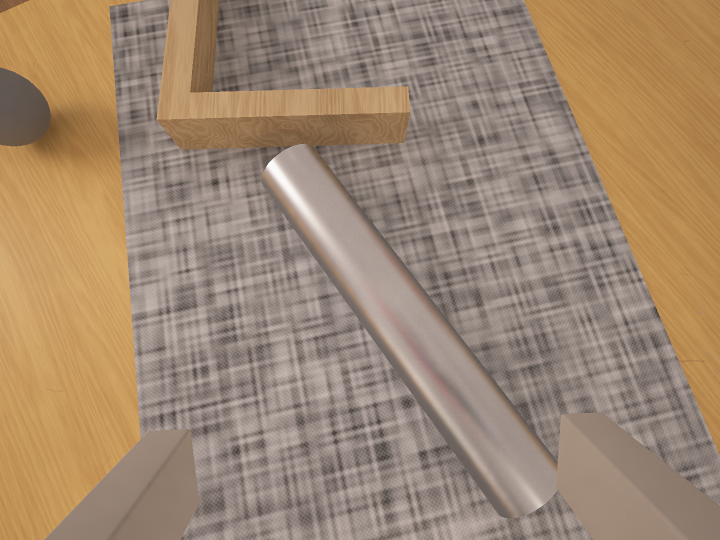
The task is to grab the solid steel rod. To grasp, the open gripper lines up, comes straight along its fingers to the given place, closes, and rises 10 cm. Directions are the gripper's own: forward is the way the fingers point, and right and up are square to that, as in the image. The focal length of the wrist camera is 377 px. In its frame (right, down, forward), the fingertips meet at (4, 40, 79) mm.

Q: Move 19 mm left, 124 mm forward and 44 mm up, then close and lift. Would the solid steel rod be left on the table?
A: Yes.

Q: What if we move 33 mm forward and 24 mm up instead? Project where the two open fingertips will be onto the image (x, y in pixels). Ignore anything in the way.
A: (234, 312) and (501, 302)

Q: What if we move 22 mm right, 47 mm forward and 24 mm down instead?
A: (324, 433) and (545, 424)

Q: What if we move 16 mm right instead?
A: (273, 464) and (634, 449)

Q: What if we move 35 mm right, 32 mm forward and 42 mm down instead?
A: (364, 513) and (606, 502)

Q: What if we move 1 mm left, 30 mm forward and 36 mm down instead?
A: (245, 506) and (496, 495)
